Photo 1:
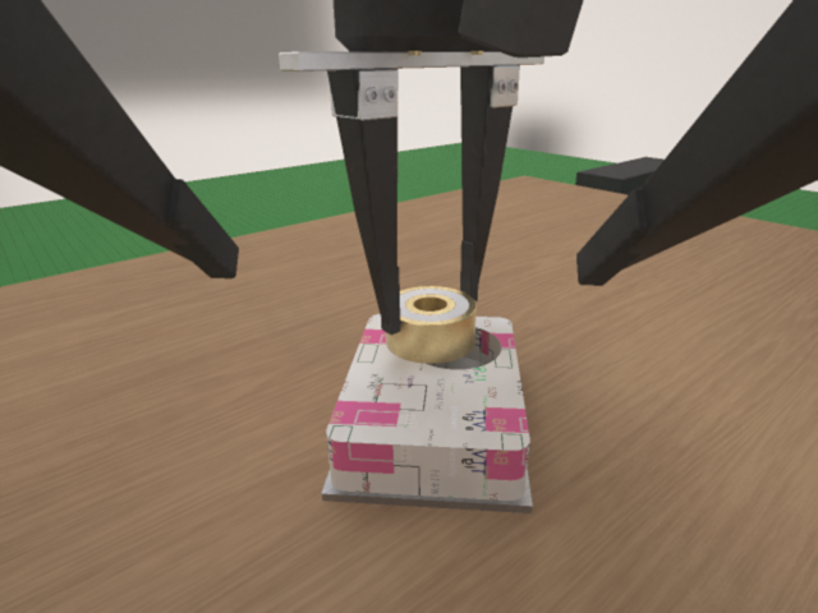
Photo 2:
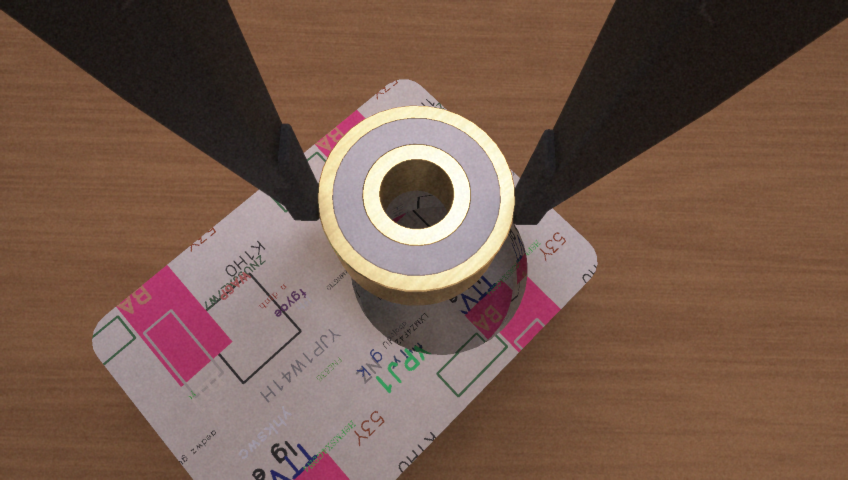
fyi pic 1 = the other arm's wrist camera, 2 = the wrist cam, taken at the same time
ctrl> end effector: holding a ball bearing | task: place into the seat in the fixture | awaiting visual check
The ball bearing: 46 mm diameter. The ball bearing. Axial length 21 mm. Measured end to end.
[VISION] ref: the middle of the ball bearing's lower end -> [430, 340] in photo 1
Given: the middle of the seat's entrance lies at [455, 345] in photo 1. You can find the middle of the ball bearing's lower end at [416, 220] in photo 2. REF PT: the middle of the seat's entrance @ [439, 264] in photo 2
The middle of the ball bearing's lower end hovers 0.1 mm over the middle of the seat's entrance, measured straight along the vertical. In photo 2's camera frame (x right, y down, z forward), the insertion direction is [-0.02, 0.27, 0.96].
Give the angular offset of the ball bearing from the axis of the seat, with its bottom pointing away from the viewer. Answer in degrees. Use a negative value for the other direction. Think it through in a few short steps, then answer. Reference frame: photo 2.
If it were straight, the ball bearing would be seen about 18° from end-on
It's seen about 18° from end-on
Its top leans 18 - 18 = 0°
Answer: 0
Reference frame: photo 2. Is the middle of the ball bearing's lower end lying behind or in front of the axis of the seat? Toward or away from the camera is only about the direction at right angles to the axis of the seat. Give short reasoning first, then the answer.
Photo 2: bottom at [416, 220], seat at [439, 264]
Photo 1: bottom at [430, 340], seat at [455, 345]
Let g be the gap along the axis, d the offset away from photo 2's camera, and s the offset to the right in photo 2
s ≈ -7.3 mm
In photo 2 it looks 10.2 mm out along the axis: 0.23 g + 0.97 d + 0.11 s = 10.2
In photo 1 it looks 2.1 mm out along the axis: 0.87 g + 0.38 d + 0.31 s = 2.1
Solving: g = 0.1 mm, d = 11.3 mm
Answer: Behind
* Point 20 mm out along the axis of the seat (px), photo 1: [455, 309]
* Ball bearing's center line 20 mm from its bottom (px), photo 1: [430, 305]
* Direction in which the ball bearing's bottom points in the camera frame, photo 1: [0.01, 0.91, 0.41]
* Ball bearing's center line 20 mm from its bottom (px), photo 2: [416, 194]
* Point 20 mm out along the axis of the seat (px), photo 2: [443, 244]
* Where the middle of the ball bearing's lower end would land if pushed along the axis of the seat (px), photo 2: [416, 221]
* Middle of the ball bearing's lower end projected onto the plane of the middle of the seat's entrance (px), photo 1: [430, 340]
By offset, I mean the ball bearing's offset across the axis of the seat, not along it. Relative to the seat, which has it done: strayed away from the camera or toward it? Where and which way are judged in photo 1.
away
